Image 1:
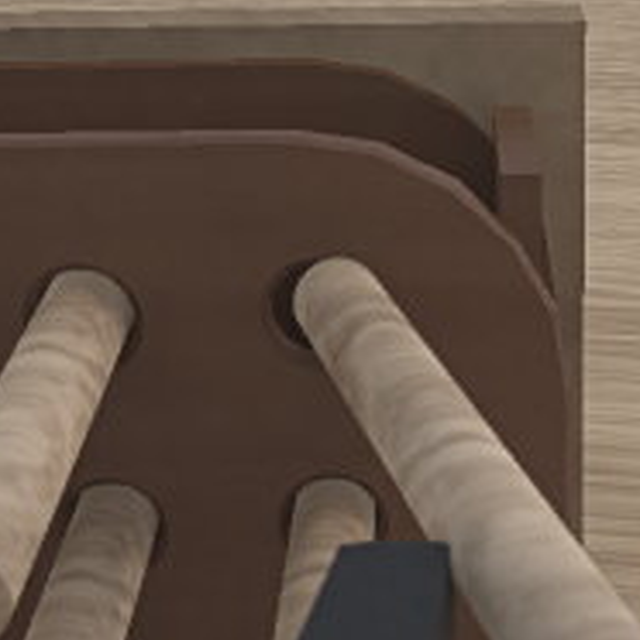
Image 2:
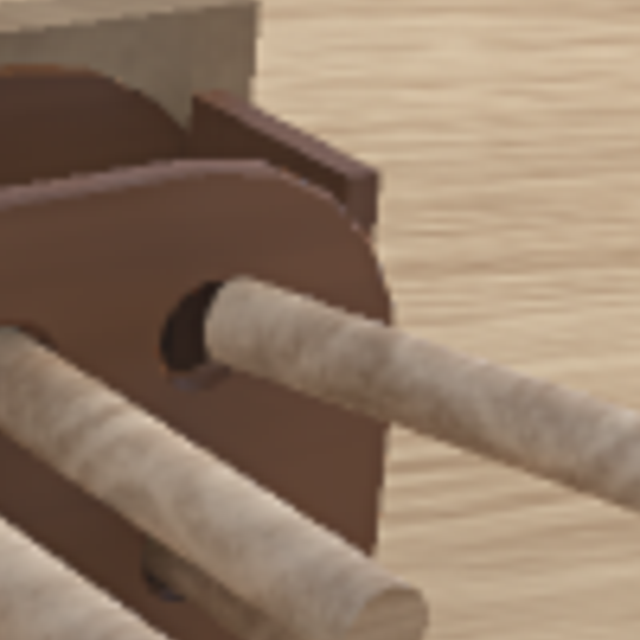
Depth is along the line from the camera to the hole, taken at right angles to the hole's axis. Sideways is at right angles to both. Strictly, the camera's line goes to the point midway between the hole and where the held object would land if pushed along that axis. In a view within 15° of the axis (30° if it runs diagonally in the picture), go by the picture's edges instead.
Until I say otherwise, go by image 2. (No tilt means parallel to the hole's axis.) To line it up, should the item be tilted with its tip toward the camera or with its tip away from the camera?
Tilt it 11° with its tip away from the camera.

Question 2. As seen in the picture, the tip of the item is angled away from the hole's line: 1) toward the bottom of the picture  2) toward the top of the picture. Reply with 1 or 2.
1

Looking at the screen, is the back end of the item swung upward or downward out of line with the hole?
upward

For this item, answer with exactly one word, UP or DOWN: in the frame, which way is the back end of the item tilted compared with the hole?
UP

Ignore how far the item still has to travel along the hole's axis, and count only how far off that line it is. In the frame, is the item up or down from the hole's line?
It's up from the line in the frame.

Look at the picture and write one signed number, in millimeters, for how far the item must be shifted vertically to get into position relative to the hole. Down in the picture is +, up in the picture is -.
+2.0 mm
